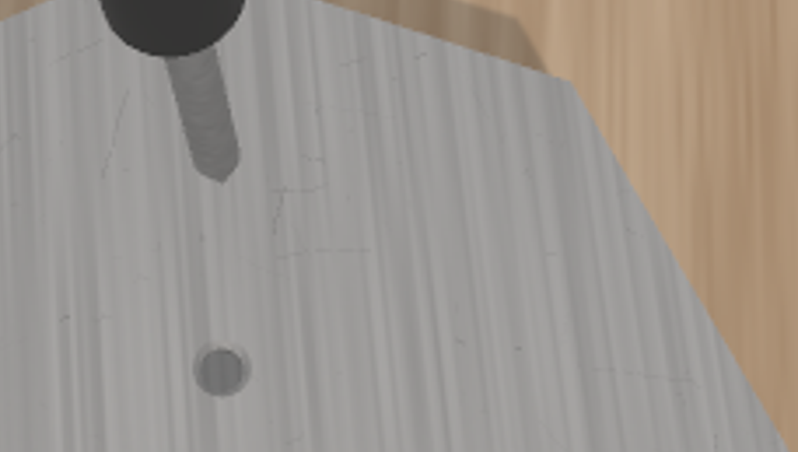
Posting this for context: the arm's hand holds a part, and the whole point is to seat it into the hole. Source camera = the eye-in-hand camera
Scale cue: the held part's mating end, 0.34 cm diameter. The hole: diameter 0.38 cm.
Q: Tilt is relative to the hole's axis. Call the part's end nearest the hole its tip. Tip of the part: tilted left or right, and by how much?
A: Right by 8°

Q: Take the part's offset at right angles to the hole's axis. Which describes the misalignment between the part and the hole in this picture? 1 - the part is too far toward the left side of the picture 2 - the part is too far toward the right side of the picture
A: 1

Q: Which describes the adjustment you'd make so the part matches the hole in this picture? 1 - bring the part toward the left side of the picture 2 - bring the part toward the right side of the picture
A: 2

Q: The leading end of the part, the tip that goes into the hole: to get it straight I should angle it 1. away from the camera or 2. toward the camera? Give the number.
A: 2

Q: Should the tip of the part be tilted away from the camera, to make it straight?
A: No

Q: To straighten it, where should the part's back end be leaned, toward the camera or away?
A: It should be leaned away from the camera.
